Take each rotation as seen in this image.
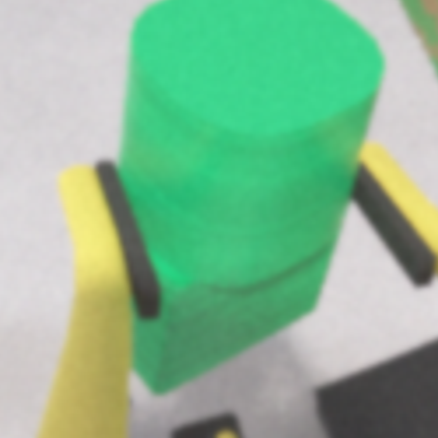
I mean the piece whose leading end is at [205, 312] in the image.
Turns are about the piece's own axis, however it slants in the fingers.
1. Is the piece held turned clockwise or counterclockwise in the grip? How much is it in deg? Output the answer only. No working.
counterclockwise, 25 degrees
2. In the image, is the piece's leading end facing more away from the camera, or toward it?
away
